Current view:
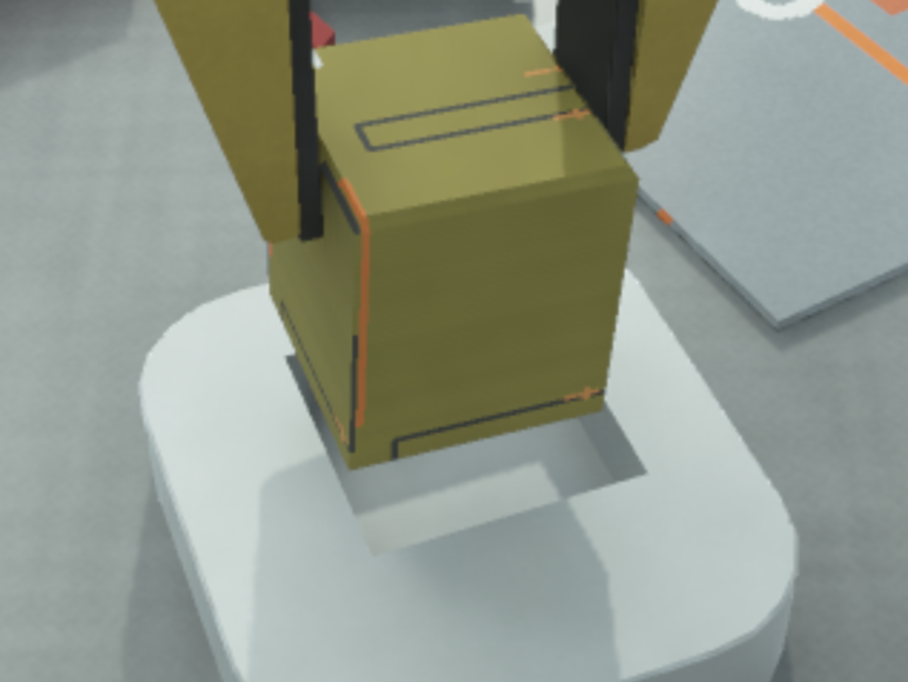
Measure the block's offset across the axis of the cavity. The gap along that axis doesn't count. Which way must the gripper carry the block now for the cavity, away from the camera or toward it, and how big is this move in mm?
Toward the camera, 0.8 mm.
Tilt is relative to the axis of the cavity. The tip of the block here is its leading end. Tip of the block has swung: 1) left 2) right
1
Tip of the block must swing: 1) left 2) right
2
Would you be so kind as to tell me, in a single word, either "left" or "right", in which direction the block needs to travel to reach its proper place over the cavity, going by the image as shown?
right
